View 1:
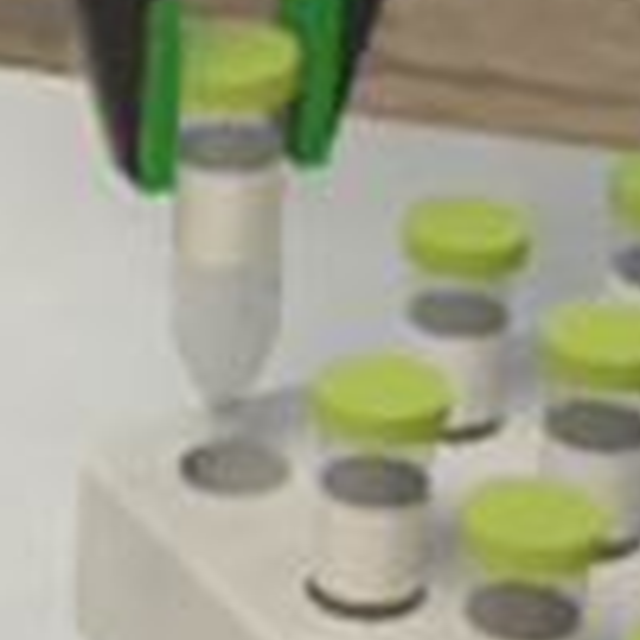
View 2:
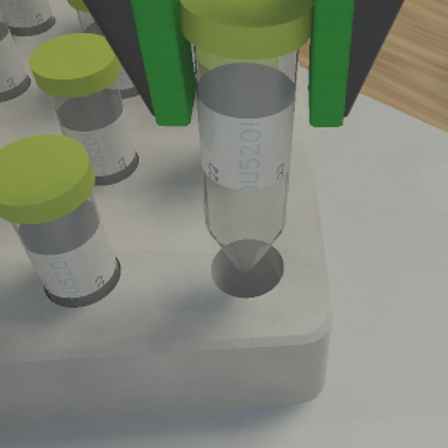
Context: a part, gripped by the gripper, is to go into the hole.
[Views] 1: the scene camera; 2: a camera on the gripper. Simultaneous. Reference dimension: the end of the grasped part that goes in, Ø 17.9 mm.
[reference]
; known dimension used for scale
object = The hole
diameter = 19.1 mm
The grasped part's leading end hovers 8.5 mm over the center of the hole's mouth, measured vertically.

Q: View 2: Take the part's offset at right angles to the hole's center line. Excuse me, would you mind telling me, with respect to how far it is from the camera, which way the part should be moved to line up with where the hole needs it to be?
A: Farther from the camera

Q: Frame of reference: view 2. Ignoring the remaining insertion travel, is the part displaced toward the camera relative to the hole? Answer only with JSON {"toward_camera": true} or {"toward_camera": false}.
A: {"toward_camera": true}

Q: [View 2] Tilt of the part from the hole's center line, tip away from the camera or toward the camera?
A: Toward

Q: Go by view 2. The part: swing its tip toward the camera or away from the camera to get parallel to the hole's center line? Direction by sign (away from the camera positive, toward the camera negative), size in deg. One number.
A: +2

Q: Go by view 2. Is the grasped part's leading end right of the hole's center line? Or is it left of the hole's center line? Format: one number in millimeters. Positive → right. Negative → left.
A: 0
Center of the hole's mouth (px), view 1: (234, 469)
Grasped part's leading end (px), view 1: (222, 410)
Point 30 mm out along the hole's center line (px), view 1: (244, 311)
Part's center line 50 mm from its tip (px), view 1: (228, 149)
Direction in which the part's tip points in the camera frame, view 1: [-0.02, 0.85, 0.52]
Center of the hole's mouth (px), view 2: (247, 267)
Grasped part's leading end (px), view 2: (245, 264)
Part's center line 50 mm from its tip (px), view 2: (246, 90)
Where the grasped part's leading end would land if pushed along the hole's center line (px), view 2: (247, 284)
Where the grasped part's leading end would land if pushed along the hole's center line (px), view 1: (220, 454)
